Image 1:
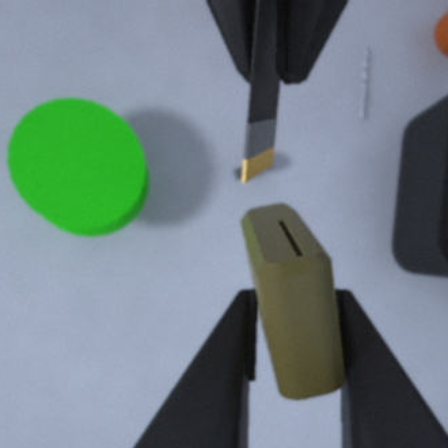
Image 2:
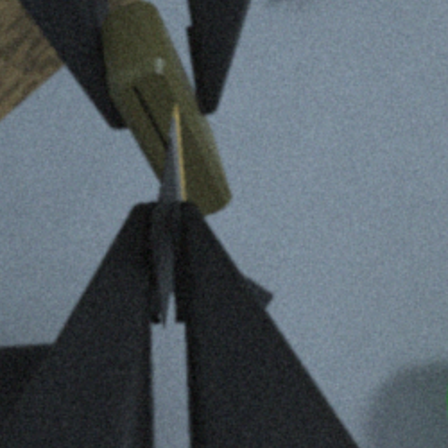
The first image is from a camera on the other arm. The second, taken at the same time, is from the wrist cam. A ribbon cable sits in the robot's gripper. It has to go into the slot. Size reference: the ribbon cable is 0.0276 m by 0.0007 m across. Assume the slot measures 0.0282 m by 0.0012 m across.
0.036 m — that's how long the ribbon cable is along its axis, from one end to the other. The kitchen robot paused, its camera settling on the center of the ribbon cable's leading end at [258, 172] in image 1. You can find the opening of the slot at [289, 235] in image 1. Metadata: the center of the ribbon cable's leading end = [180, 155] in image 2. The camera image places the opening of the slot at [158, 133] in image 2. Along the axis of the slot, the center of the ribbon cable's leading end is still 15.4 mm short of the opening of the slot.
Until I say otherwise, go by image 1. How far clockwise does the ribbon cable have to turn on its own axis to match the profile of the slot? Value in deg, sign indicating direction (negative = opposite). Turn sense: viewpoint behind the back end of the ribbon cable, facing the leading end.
-18

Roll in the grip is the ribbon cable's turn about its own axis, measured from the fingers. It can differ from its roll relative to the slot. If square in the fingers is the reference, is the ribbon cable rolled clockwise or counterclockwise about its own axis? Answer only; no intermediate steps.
counterclockwise

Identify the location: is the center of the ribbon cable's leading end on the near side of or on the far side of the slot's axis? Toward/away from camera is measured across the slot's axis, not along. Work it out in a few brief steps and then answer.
Image 1: leading end at [258, 172], slot at [289, 235]
Image 2: leading end at [180, 155], slot at [158, 133]
Let g be the gap along the axis, d the offset away from image 1's camera, and s the offset to the right in image 1
s ≈ -4.3 mm
In image 1 it looks 13.6 mm out along the axis: 0.95 g + 0.3 d + 0.01 s = 13.6
In image 2 it looks 5.6 mm out along the axis: 0.59 g + 0.8 d + 0.11 s = 5.6
Solving: g = 15.6 mm, d = -3.9 mm
=> near side

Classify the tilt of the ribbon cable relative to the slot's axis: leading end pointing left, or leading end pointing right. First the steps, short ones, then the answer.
Leading end at [258, 172]
20 mm back along its center line: [269, 63]
If it were straight, that would be at [239, 63]
The difference has a component of 28.9 px right
At about 5.35 px/mm, that's 28.9 / 5.35 = 5.4 mm
Its back end leans asin(5.4 / 20) = 16° that way, so its leading end points left
=> left
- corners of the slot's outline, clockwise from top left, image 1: [278, 220], [283, 219], [304, 255], [298, 256]
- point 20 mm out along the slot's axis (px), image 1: [275, 143]
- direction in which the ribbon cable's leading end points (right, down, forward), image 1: [-0.13, 0.89, 0.43]
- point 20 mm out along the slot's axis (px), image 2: [169, 186]
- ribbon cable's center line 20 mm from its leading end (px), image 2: [169, 223]
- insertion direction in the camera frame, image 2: [-0.12, -0.69, 0.71]
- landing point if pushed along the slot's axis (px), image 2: [171, 115]
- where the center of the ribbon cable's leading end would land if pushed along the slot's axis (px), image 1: [271, 243]
